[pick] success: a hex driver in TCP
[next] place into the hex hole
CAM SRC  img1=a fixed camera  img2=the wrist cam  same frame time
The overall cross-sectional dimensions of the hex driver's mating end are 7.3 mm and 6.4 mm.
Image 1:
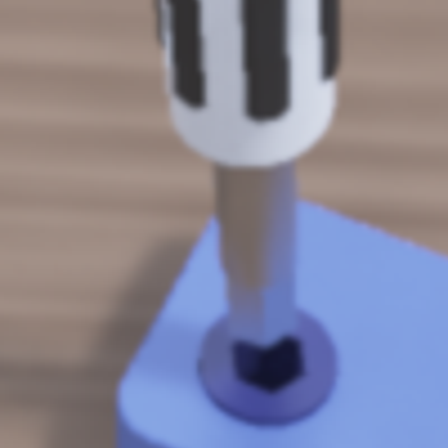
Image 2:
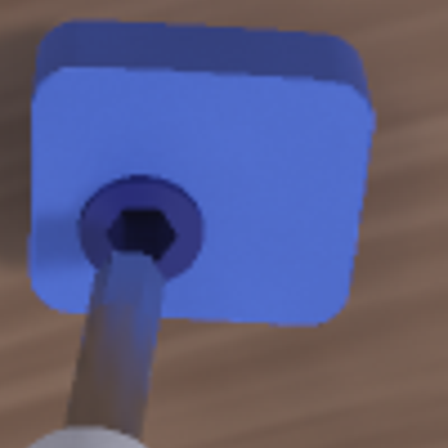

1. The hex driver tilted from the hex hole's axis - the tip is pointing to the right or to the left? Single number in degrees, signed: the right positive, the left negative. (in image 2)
+5.0
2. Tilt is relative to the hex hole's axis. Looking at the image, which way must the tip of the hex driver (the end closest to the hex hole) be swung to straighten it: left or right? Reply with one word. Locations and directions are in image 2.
left
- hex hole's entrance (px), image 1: x=268, y=359
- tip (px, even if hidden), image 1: x=261, y=317
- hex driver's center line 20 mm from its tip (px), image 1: x=255, y=192
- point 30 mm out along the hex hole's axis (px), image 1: x=289, y=182
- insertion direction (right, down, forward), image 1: [0.00, 0.53, 0.85]
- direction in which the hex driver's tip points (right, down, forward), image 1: [0.08, 0.55, 0.83]
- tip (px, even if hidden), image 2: x=130, y=275
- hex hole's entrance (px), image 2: x=141, y=235
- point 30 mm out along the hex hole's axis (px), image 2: x=138, y=408
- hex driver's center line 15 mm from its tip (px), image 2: x=115, y=362
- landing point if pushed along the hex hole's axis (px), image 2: x=131, y=237
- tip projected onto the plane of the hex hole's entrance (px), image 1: x=256, y=358
